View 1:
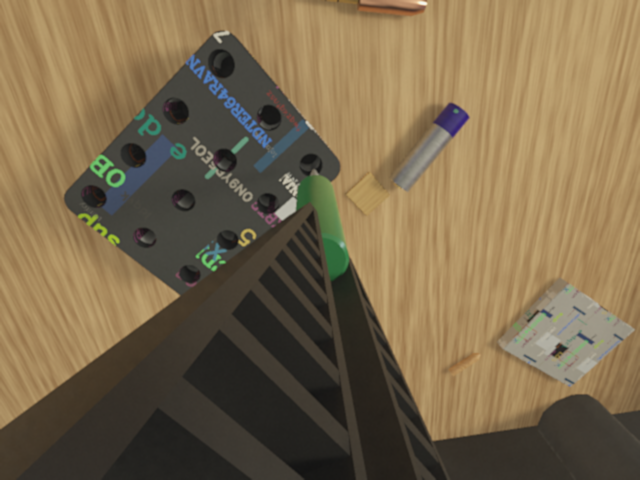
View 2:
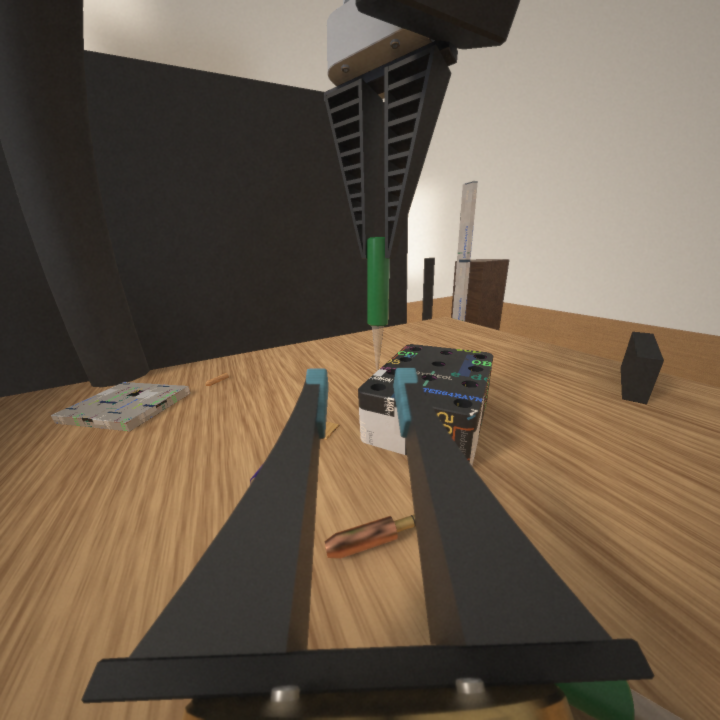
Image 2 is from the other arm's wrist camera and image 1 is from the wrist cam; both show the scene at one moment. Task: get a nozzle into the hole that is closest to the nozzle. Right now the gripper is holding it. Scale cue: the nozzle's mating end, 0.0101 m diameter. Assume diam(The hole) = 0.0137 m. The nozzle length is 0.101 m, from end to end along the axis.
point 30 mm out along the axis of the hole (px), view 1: (315, 176)
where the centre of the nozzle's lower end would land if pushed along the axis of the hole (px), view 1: (311, 165)
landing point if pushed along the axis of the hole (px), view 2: (377, 387)
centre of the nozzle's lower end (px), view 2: (377, 369)
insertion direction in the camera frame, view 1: [-0.10, -0.39, 0.91]
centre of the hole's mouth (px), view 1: (311, 165)
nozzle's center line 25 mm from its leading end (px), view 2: (377, 340)
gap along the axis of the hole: 16.9 mm
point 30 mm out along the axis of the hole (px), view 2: (377, 354)

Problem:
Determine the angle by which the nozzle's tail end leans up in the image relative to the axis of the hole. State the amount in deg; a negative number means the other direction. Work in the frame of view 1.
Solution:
-2

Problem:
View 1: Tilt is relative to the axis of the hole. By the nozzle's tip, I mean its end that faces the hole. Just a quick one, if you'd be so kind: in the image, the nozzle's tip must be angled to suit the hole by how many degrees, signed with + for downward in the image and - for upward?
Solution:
+2°

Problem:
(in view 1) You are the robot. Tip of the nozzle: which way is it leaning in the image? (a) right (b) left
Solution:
a

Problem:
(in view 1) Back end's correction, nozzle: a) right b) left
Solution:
a
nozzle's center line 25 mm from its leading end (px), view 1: (314, 184)
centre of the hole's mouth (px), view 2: (378, 387)
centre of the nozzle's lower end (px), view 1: (314, 171)

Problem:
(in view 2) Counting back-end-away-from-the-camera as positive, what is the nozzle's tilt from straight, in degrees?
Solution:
3 degrees

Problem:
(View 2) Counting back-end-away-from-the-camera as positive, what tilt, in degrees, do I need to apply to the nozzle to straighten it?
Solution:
-3 degrees

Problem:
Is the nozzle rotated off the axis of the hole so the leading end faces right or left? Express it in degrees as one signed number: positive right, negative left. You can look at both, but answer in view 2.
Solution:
-2
